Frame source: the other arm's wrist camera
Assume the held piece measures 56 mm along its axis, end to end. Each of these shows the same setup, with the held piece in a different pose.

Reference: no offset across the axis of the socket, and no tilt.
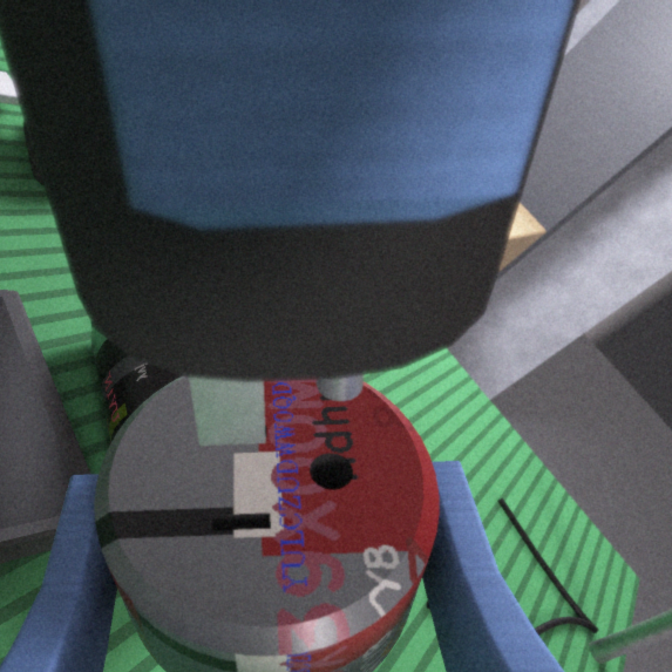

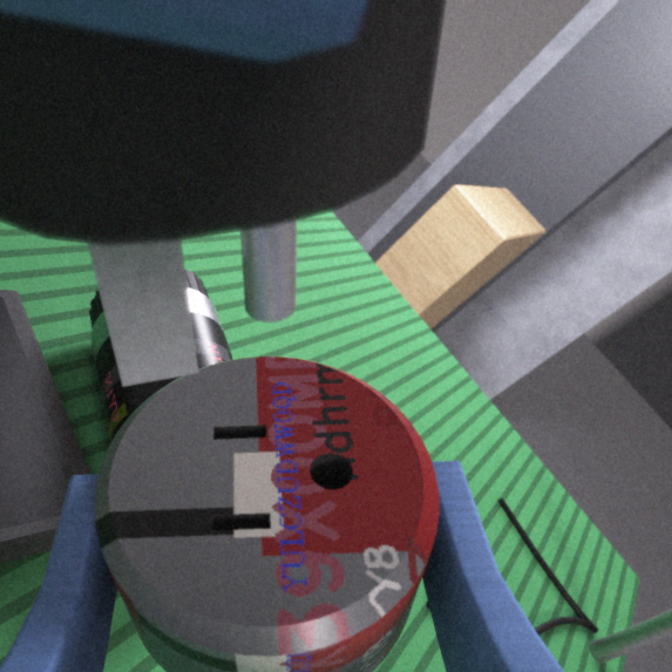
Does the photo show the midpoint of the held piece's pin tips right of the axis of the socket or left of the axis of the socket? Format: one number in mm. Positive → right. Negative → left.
-7
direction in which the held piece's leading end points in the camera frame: [0.04, 0.74, 0.67]

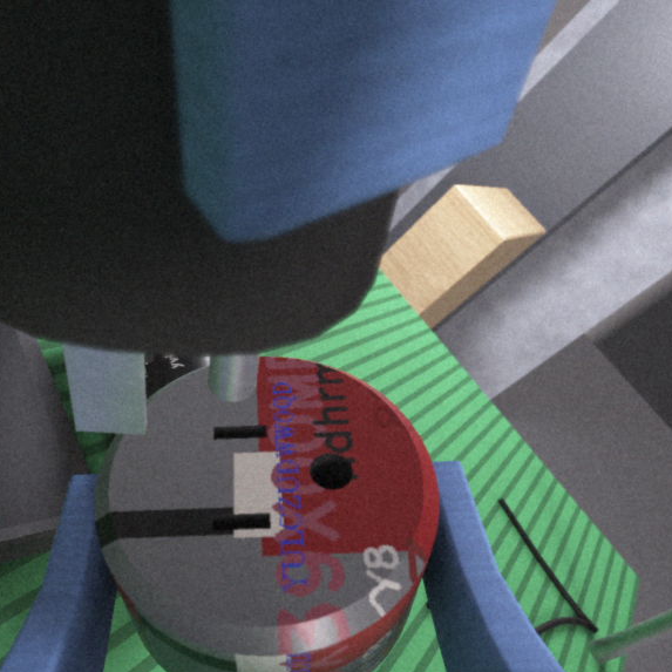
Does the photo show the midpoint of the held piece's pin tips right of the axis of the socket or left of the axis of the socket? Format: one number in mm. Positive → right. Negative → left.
-11
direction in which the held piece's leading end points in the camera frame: [-0.08, 0.73, 0.68]

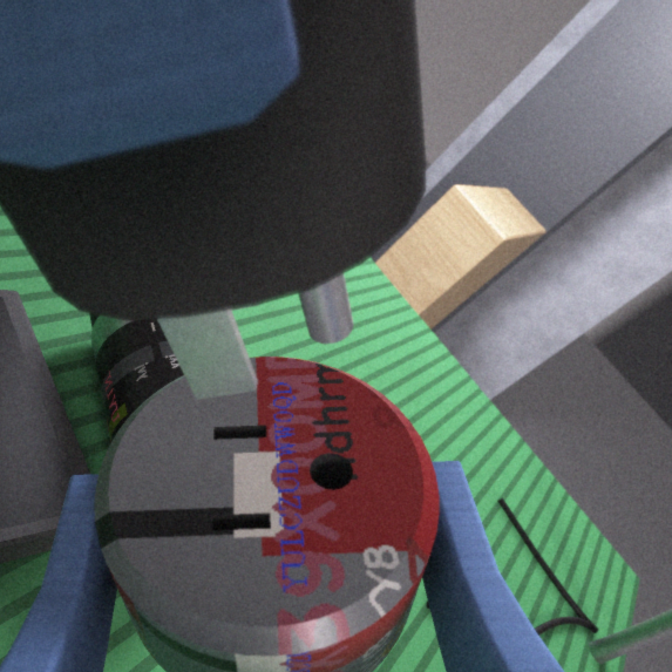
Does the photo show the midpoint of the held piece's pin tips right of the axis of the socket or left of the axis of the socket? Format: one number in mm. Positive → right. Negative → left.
-1
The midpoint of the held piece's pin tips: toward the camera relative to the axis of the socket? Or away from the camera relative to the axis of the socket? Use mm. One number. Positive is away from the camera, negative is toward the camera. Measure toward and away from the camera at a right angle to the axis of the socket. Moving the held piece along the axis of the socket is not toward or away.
5
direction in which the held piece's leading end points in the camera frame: [0.24, 0.68, 0.69]

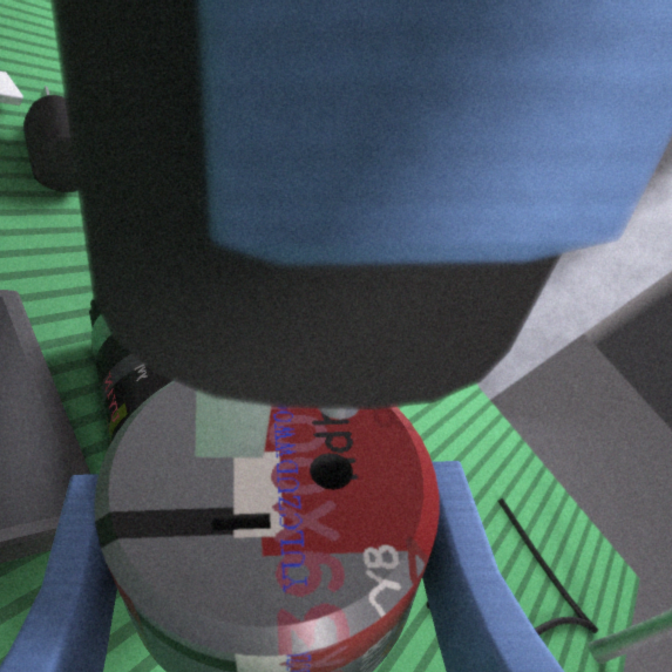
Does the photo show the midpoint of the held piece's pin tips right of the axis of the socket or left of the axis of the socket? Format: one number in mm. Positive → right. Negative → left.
0
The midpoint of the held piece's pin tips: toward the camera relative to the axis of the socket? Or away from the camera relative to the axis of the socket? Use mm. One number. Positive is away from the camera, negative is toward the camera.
-2
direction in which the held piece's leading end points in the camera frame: [-0.08, 0.68, 0.73]

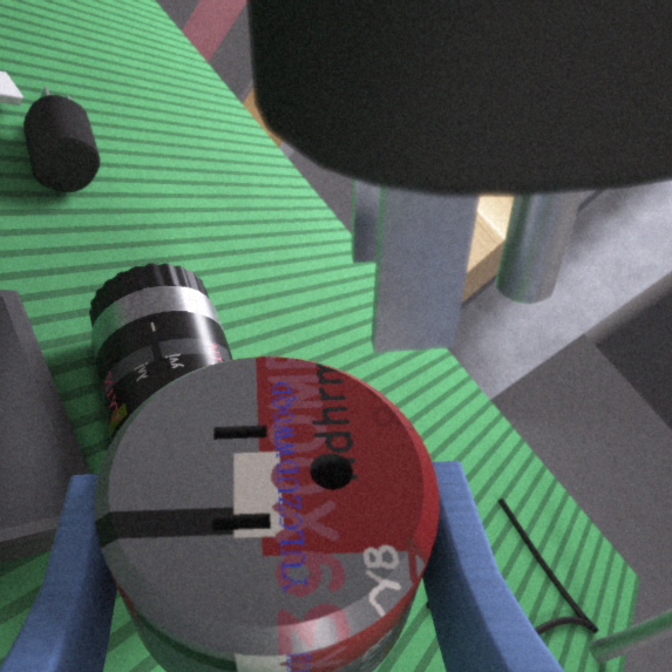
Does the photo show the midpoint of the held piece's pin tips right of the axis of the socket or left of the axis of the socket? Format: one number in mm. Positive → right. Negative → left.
15
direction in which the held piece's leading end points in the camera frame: [0.08, 0.74, 0.67]

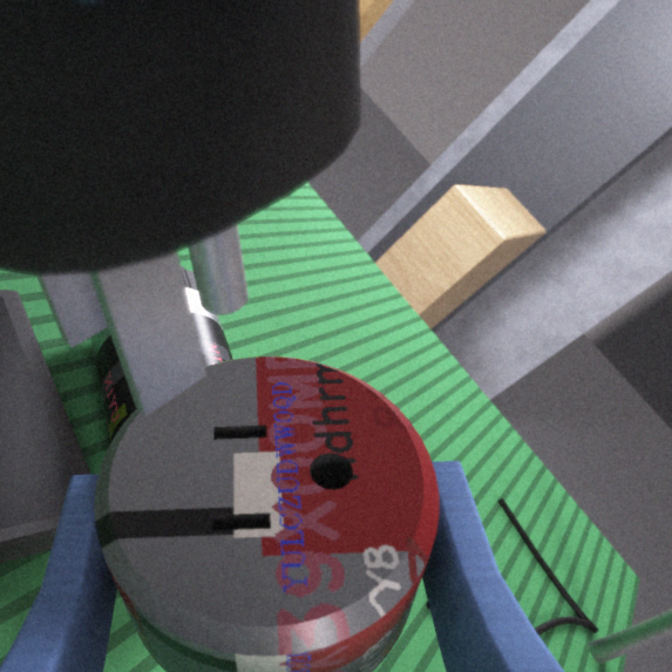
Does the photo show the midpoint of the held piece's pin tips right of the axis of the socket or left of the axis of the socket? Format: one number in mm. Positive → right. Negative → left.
-10
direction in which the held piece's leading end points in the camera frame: [0.12, 0.74, 0.66]

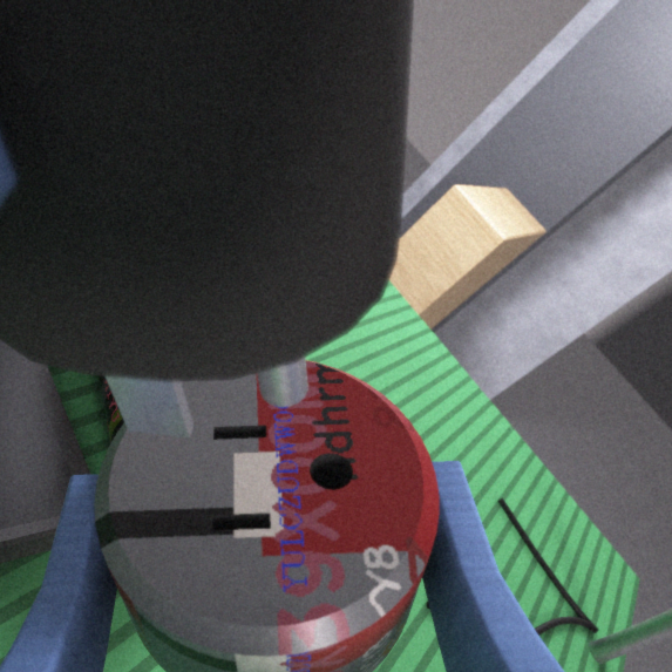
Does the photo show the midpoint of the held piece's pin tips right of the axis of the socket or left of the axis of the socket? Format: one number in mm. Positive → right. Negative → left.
-6
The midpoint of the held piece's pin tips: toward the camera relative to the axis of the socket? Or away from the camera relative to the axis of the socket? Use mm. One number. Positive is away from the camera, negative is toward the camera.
0
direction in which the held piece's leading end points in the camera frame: [0.12, 0.69, 0.71]
